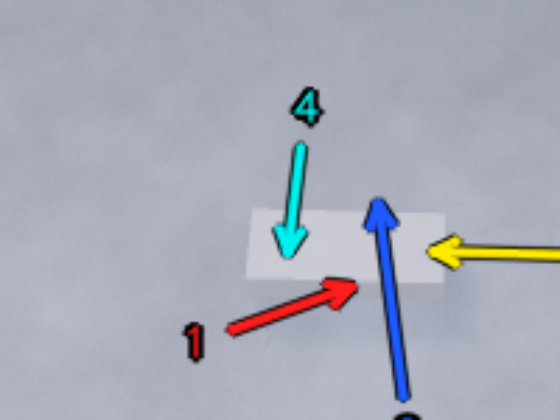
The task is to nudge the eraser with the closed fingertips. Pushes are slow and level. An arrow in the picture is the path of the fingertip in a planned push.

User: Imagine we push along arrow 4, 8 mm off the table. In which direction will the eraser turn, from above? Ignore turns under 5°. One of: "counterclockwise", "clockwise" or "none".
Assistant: counterclockwise
